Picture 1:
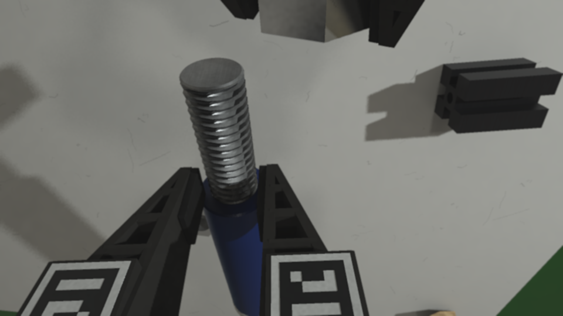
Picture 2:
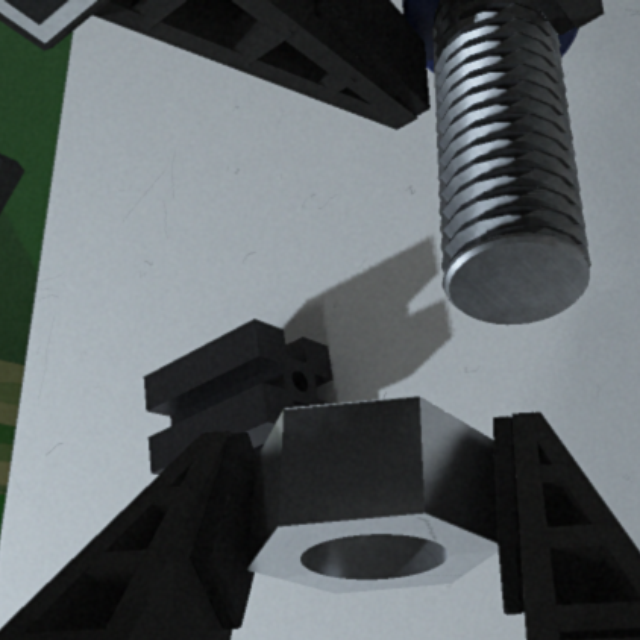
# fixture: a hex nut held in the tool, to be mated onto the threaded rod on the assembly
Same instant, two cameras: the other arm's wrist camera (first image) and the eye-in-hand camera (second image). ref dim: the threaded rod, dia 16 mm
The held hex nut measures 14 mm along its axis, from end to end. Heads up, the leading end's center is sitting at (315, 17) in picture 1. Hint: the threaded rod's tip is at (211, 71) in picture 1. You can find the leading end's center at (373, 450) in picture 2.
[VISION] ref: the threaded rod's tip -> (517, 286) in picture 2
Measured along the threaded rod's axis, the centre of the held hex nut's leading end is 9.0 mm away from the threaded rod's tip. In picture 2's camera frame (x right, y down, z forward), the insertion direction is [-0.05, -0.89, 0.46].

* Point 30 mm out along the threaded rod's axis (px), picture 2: (543, 563)
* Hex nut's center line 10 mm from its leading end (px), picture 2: (374, 528)
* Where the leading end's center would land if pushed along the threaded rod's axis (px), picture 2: (374, 385)
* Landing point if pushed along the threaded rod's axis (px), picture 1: (313, 54)
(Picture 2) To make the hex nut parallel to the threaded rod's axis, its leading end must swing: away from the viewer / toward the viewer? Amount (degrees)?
0°
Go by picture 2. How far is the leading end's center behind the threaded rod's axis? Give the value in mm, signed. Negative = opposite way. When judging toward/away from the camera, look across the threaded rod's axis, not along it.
20.0
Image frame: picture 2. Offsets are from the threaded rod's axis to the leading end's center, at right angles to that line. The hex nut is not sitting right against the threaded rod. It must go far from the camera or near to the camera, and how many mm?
Near to the camera, by 20.0 mm.
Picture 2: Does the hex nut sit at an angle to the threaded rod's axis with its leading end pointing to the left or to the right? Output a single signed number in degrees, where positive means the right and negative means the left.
-1
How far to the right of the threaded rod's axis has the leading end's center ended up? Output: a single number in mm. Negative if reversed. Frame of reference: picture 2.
-16.9
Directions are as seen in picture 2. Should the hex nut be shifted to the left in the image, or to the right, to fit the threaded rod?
It should be shifted to the right.
